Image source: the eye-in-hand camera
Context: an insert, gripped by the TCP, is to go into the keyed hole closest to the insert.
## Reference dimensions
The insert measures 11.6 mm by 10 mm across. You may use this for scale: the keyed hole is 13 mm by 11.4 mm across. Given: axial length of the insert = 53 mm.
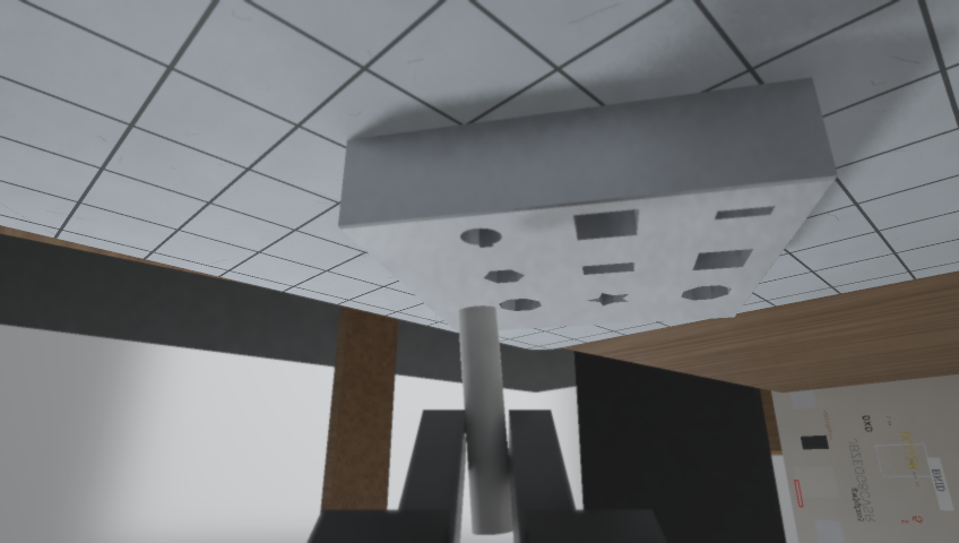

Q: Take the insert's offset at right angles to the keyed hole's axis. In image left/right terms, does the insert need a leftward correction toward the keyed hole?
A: No

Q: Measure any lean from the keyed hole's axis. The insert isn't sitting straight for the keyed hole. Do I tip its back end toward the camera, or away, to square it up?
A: Toward

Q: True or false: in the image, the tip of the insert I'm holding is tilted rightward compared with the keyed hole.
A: False

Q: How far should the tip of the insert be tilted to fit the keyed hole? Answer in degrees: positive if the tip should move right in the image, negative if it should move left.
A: +4°
